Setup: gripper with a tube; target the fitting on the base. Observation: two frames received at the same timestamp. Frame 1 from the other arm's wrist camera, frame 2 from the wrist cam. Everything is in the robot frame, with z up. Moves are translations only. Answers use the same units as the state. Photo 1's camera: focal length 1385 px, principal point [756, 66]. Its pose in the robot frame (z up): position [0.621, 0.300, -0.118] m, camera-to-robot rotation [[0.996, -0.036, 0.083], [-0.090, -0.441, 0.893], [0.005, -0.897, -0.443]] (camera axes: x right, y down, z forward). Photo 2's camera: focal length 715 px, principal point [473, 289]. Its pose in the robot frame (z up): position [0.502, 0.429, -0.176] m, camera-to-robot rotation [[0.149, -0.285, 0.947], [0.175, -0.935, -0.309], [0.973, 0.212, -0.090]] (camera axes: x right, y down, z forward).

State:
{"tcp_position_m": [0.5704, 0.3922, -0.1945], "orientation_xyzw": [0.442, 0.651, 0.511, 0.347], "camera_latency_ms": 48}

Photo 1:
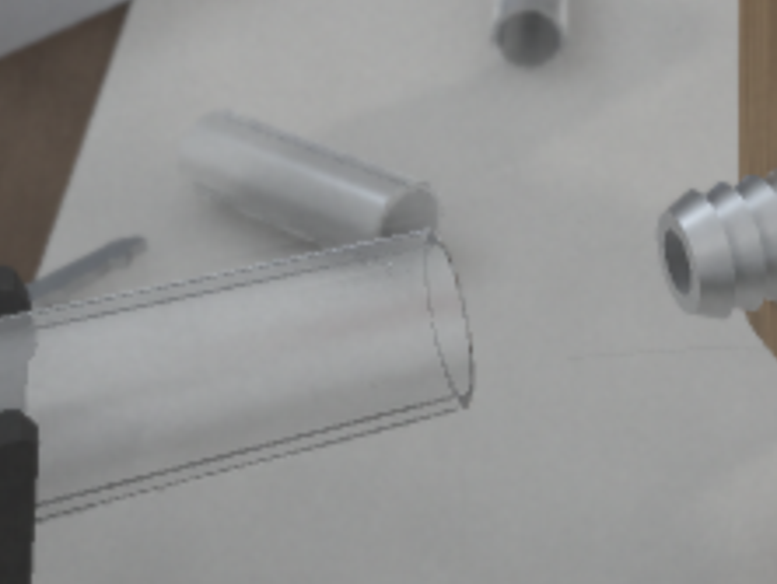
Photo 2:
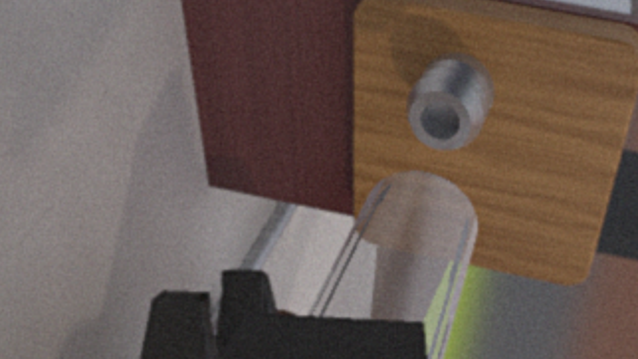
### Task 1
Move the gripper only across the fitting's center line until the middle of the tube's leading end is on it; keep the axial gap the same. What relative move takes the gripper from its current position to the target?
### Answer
[-0.0013, 0.0033, -0.0035]
